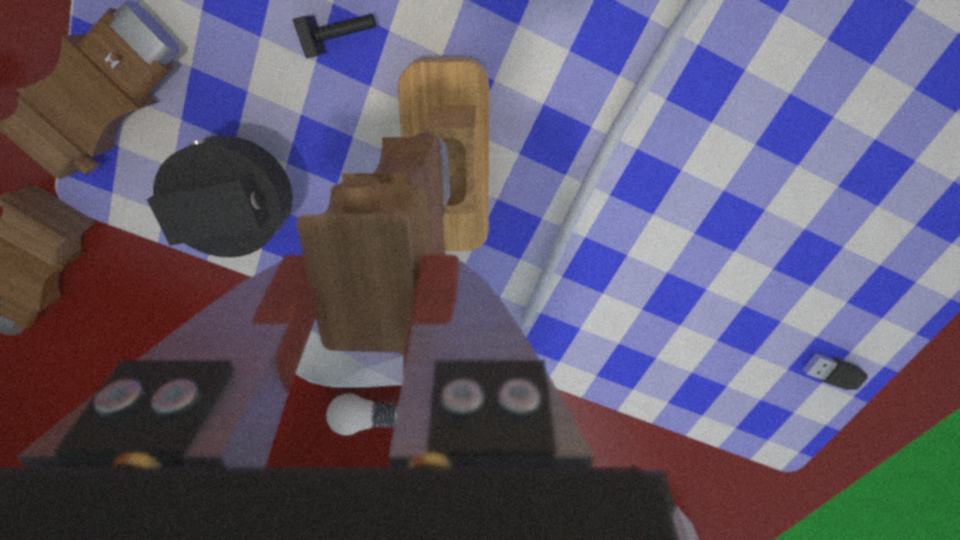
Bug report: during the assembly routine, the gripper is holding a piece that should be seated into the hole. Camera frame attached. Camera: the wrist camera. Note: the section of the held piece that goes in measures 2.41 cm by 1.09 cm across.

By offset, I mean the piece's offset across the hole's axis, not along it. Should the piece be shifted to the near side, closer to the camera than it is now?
No
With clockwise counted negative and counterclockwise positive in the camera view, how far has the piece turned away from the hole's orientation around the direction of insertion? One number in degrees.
+2°
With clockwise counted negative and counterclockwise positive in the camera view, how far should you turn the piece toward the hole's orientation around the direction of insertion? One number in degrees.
-2°
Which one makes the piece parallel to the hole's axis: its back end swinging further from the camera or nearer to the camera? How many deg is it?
2° nearer
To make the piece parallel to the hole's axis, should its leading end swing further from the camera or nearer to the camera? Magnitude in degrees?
2° further
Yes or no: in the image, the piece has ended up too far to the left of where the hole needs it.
Yes
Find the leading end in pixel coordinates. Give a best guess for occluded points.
[432, 171]
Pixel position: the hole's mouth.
[450, 172]
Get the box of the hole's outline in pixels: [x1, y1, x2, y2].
[433, 137, 466, 205]
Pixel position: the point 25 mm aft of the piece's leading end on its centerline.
[417, 196]
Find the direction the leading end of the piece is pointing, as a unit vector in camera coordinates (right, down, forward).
[0.10, -0.46, 0.88]
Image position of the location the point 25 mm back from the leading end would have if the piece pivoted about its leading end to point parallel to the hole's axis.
[425, 196]
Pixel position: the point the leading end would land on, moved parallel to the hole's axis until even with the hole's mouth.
[435, 163]
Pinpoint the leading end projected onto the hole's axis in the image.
[448, 181]
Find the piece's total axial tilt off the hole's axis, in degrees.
6
